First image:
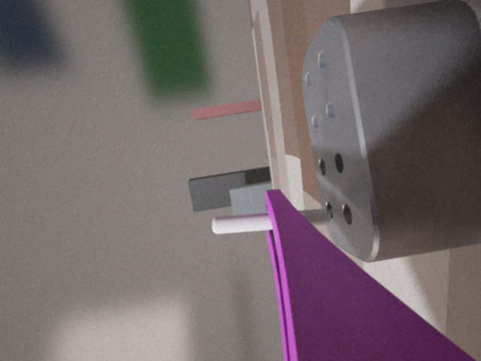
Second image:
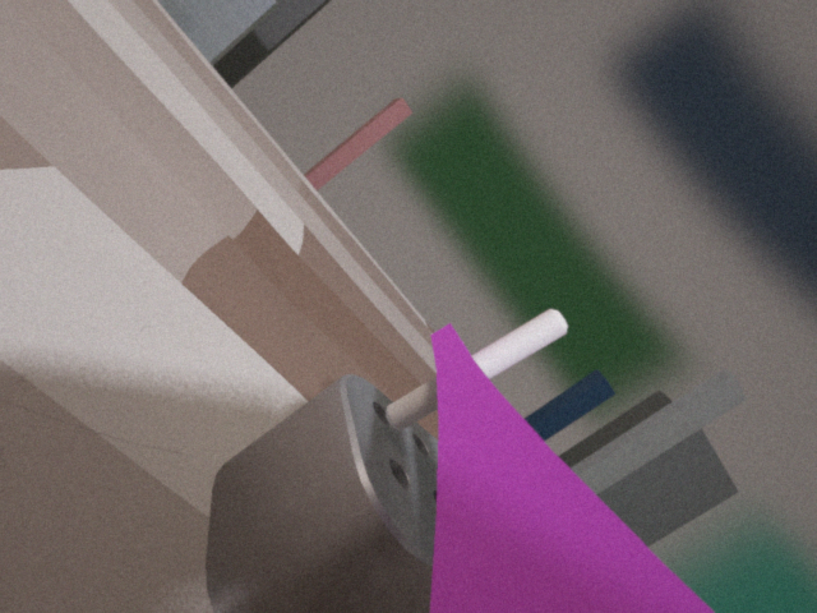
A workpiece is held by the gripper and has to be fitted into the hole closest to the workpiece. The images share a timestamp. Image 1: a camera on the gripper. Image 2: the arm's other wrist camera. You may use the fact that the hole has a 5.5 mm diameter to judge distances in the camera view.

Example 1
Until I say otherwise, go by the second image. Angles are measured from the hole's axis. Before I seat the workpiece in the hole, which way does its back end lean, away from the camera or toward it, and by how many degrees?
Away from the camera, by 3 degrees.

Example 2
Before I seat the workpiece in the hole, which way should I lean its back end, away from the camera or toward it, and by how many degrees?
Toward the camera, by 3 degrees.

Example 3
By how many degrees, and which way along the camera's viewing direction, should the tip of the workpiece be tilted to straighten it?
3° away from the camera

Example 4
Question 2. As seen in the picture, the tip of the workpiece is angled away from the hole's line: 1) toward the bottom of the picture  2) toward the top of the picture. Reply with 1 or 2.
2

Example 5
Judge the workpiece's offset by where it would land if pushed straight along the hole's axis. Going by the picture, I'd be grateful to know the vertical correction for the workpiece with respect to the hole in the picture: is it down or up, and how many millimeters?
Up, 2 mm

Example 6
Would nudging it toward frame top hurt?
No

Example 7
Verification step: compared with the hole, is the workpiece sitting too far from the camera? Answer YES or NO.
NO

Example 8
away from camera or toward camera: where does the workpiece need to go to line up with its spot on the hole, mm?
away from camera, 4 mm

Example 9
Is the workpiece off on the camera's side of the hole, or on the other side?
the camera's side
